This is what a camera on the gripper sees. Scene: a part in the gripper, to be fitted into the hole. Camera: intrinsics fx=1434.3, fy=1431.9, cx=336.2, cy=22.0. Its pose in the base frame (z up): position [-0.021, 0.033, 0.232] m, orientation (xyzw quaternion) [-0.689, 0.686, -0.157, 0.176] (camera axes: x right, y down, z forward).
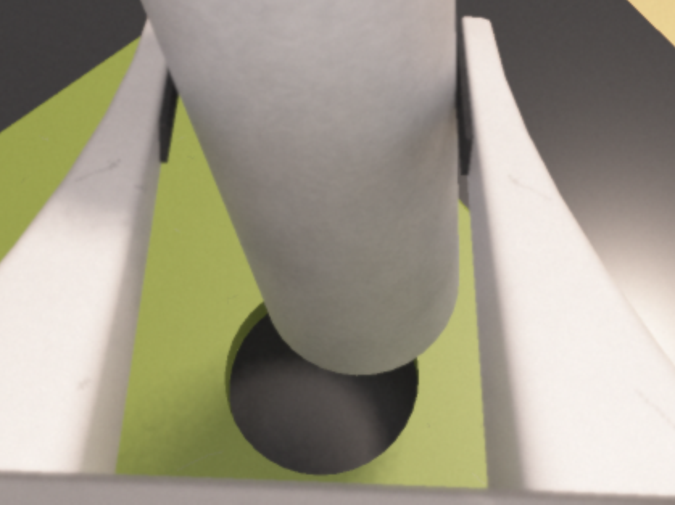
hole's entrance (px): (321, 375)
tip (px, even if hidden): (361, 282)
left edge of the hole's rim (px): (224, 375)
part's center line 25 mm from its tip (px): (345, 204)
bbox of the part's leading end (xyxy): [282, 207, 441, 361]
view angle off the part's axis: 19 degrees
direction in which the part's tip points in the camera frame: [0.08, 0.48, 0.88]
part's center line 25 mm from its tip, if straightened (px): (359, 209)
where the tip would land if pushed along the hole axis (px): (364, 360)
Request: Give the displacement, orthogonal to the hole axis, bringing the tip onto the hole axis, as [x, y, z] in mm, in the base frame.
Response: [-2.1, 5.9, 0.0]
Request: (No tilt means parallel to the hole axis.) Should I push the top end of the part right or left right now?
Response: Right
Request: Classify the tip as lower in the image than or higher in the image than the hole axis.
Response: higher
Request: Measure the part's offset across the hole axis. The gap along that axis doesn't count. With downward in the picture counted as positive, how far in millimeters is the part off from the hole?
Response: -2.0 mm
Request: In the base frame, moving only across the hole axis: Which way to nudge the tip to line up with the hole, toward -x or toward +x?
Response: -x
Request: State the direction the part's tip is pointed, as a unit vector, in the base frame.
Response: [-0.02, -0.05, -1.00]
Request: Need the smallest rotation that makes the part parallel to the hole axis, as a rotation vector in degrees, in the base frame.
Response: [3, -1, 0]
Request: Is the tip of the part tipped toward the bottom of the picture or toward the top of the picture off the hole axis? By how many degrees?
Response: 1 degree down
